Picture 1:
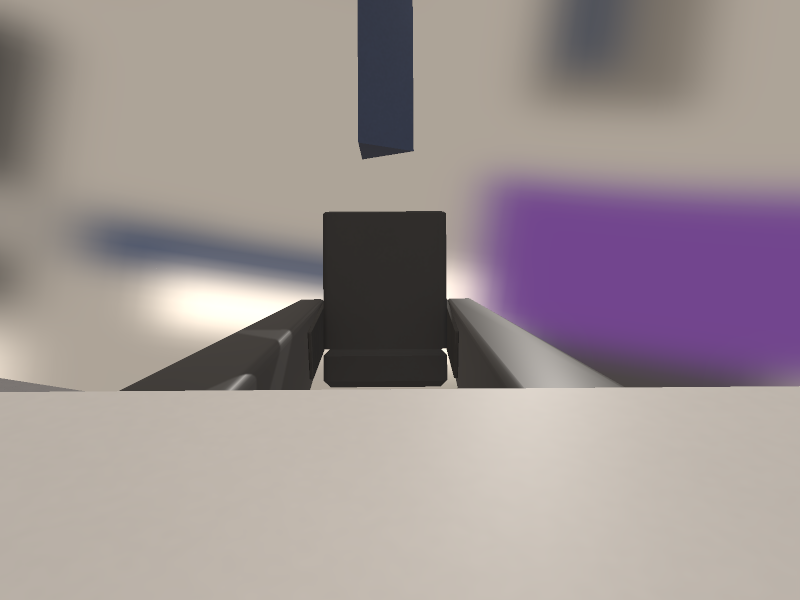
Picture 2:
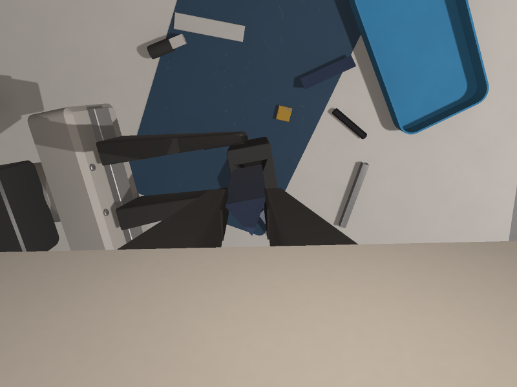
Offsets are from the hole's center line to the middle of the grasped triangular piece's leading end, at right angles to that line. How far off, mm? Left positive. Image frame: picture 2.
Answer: 2.1 mm

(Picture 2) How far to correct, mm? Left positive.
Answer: -2.1 mm

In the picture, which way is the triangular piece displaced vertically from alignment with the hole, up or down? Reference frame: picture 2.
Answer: Up
